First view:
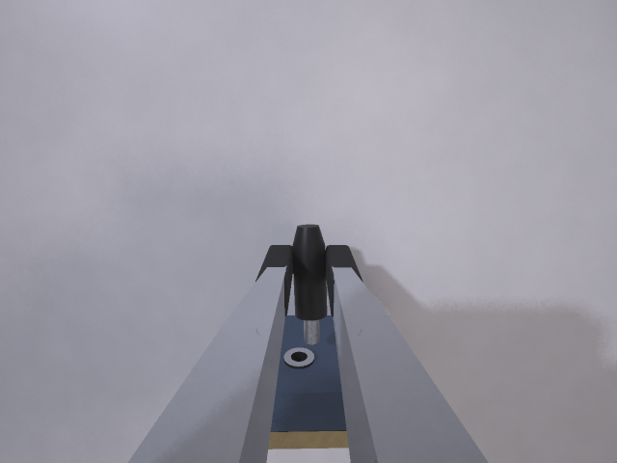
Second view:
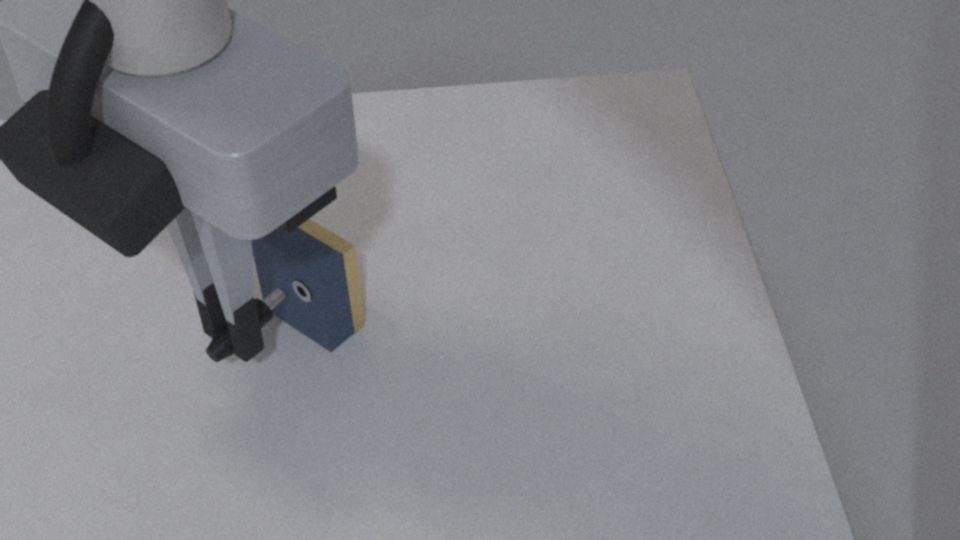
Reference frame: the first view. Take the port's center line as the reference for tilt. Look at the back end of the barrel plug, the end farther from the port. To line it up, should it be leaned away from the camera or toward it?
Toward it
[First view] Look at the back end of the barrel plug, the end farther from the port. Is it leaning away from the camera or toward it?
Away
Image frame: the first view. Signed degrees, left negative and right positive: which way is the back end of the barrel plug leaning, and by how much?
-2°
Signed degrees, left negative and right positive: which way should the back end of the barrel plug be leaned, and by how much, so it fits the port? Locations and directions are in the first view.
+2°
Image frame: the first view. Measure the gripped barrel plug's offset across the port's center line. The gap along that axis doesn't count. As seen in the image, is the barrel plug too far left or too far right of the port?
Too far right
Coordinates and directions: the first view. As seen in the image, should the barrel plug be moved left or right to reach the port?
Left
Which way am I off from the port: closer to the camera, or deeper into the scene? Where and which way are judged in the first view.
Closer to the camera.
